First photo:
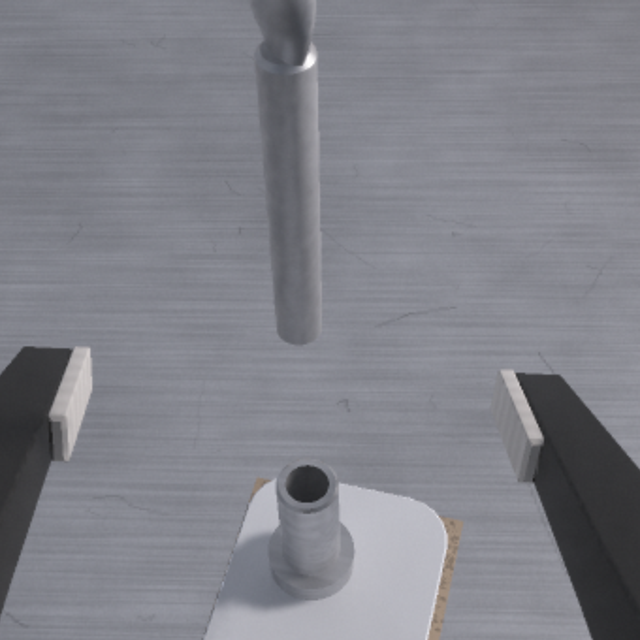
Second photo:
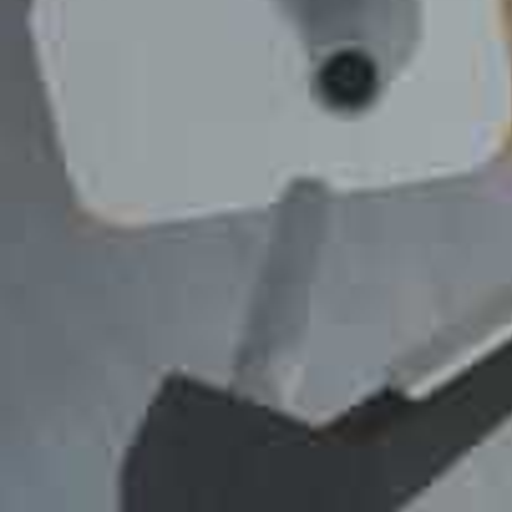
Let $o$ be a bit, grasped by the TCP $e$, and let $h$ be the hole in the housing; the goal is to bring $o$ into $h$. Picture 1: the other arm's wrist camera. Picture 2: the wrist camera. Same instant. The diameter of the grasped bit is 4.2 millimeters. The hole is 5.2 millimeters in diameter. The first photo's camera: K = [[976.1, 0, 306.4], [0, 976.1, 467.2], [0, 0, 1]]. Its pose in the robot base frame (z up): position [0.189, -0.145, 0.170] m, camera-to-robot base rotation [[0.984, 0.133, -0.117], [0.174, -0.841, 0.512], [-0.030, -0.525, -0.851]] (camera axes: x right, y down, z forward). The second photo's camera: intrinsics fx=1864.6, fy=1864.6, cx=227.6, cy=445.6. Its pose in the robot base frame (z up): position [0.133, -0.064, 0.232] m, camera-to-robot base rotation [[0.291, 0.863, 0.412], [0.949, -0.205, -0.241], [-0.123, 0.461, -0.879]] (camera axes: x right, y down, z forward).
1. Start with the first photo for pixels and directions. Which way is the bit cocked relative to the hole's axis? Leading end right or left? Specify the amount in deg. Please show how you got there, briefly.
Leading end at [299, 330]
30 mm back along its center line: [284, 40]
If it were straight, that would be at [282, 38]
The difference has a component of 2.0 px right
At about 15.07 px/mm, that's 2.0 / 15.07 = 0.1 mm
Its tail end leans asin(0.1 / 30) = 0° that way
So: 0 deg
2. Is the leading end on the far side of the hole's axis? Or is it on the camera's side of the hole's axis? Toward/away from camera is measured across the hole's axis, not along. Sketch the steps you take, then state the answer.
The first photo: leading end at [299, 330], hole at [307, 483]
The second photo: leading end at [309, 201], hole at [348, 78]
Let g be the gap along the axis, d the offset away from the first photo's camera, and s the offset to the right in the first photo
s ≈ 0.1 mm
In the first photo it looks 14.3 mm out along the axis: 0.51 g + 0.86 d = 14.3
In the second photo it looks 9.4 mm out along the axis: 0.29 g - 0.63 d + 0.72 s = 9.4
Solving: g = 29.8 mm, d = -1.1 mm
So: camera's side
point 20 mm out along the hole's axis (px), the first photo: [301, 383]
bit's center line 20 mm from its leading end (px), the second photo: [282, 308]
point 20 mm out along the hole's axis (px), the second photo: [331, 151]
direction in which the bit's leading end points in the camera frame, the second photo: [0.13, -0.47, 0.88]
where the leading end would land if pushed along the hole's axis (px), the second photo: [337, 85]
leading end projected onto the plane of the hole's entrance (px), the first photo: [308, 492]
